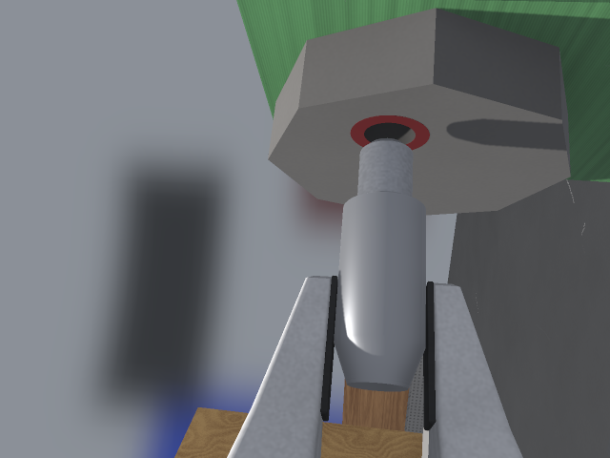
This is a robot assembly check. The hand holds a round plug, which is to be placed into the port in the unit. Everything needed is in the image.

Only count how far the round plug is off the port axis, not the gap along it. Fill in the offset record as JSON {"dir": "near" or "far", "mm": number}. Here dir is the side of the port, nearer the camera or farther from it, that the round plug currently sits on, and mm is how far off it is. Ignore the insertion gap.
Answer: {"dir": "near", "mm": 4.4}
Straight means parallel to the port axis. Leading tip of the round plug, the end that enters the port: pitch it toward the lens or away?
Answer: Toward the lens
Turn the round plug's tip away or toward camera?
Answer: toward
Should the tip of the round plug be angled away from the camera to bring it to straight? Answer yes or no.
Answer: no
